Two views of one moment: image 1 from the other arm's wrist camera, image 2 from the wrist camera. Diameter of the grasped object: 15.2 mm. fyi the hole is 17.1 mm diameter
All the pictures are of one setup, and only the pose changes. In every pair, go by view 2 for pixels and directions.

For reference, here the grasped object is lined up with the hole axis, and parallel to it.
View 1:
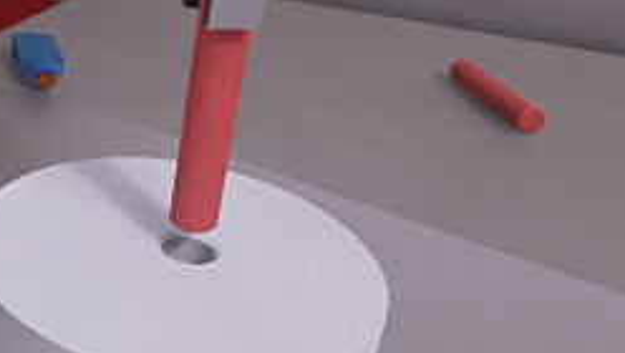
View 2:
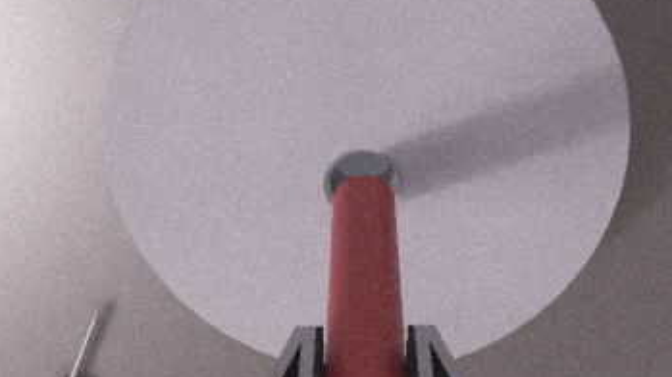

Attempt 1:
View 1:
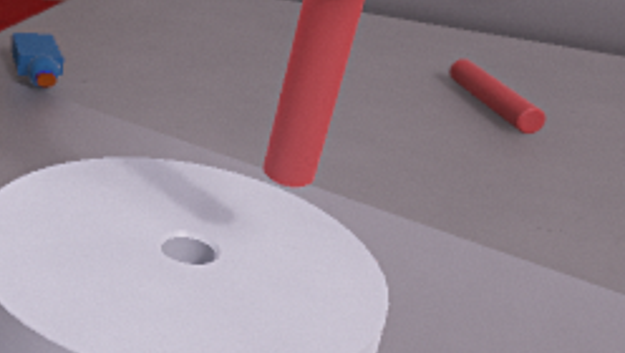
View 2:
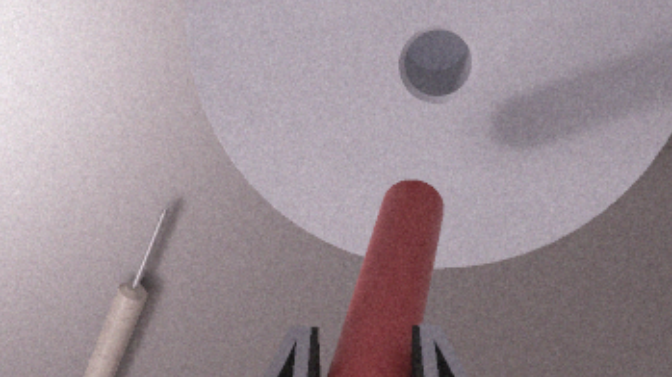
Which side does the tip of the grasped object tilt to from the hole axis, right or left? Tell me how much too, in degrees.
7° right

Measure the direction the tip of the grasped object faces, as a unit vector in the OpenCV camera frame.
[0.14, -0.57, 0.81]

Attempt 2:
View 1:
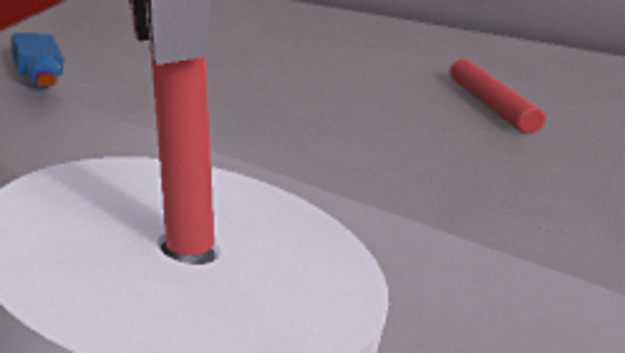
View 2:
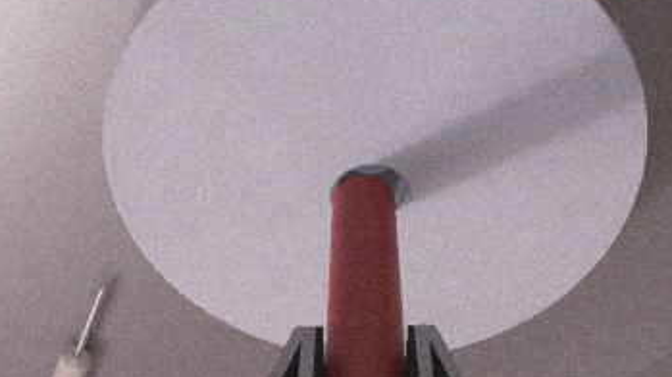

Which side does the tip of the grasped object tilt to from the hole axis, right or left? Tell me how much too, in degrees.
0°

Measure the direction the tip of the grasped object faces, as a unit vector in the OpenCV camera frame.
[-0.02, -0.59, 0.81]
